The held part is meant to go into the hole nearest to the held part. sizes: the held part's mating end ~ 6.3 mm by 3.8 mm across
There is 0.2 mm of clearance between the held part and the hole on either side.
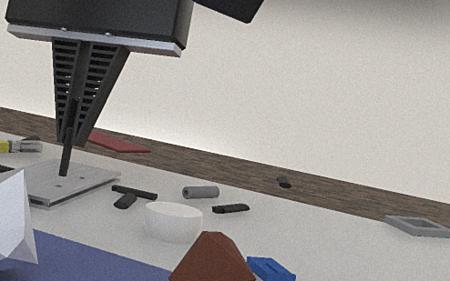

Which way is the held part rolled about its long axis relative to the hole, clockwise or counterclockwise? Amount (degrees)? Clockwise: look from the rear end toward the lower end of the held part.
Unclear from this view: probably between 21.0° clockwise and 30.0° counterclockwise. I'd look again from closer, or from another side.

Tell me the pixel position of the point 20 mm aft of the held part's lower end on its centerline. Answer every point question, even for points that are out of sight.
[67, 147]

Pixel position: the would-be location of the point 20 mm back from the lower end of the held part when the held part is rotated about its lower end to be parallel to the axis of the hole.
[66, 147]

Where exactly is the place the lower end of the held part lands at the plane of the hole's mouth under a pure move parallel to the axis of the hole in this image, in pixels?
[61, 186]

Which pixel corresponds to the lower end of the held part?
[62, 175]

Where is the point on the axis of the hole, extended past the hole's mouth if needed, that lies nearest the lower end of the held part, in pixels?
[59, 175]

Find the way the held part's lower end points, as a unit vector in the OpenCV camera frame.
[-0.17, 0.98, 0.02]

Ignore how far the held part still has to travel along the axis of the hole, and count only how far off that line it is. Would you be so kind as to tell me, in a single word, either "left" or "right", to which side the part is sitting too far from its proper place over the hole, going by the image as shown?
right

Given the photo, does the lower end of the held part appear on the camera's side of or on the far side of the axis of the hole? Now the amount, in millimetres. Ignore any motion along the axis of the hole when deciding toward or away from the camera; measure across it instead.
Unclear from this view: somewhere between 7.0 mm to the camera's side and 6.0 mm to the far side. I'd look again from closer, or from another side.

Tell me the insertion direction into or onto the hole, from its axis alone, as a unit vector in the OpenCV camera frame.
[-0.13, 0.99, 0.03]

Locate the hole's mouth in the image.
[58, 186]

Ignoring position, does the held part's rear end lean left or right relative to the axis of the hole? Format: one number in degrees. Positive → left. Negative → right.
-2.7

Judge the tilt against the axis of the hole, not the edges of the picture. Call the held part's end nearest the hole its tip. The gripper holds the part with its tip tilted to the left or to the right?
The tip is tilted to the left.
